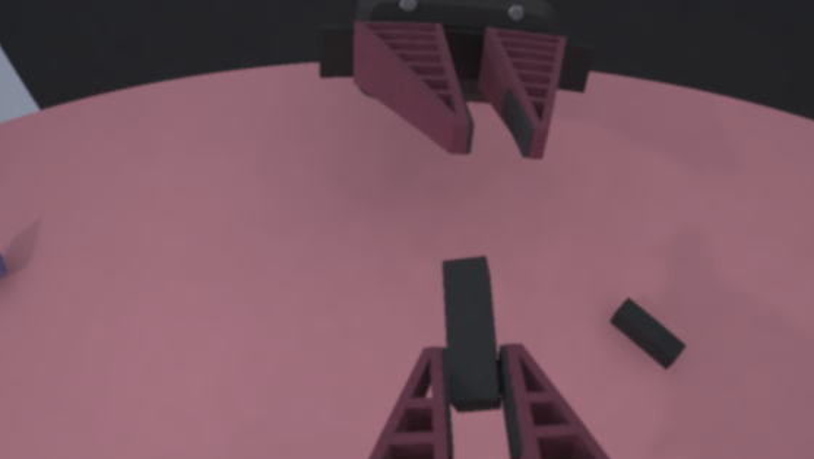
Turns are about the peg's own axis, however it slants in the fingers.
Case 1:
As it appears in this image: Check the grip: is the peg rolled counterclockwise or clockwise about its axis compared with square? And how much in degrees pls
Counterclockwise, 10°
